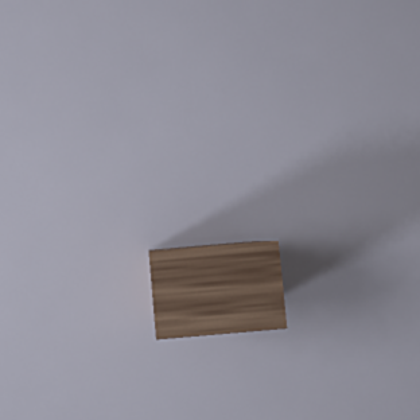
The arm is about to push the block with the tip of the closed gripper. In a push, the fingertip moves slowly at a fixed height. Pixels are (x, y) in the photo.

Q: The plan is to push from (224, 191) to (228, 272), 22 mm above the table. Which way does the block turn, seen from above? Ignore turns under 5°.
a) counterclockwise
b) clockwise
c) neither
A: b
